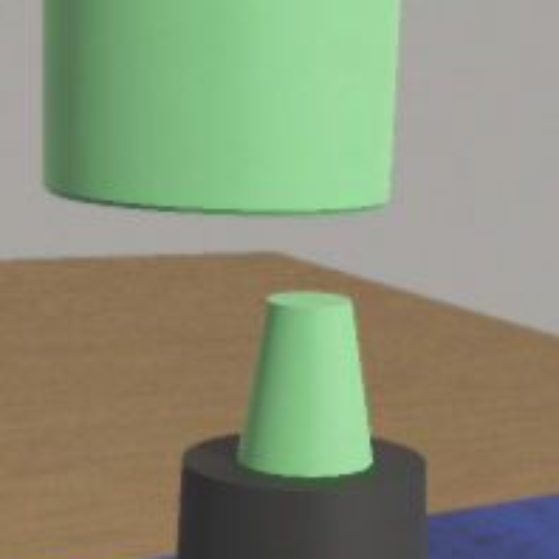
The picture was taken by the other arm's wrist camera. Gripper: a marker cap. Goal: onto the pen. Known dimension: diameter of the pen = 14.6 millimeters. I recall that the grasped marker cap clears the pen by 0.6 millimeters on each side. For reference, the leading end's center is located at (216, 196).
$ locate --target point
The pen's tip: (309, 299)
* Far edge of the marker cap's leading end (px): (219, 180)
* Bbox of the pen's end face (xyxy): [267, 292, 350, 307]
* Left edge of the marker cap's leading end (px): (43, 188)
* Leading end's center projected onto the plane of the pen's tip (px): (215, 286)
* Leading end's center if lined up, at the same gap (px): (311, 206)
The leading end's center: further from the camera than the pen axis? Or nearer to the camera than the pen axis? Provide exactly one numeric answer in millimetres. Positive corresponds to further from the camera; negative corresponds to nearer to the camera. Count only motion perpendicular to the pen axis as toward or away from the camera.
3
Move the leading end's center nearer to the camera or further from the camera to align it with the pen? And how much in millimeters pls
Nearer, 3 mm
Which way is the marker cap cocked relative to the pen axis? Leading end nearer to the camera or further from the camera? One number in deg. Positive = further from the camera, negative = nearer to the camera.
-2
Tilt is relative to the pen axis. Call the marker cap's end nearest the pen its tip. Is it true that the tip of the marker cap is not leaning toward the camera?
No
